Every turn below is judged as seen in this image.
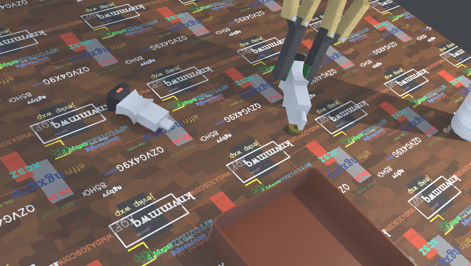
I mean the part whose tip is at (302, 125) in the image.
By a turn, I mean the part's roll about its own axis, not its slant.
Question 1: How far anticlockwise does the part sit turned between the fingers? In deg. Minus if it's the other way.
+19
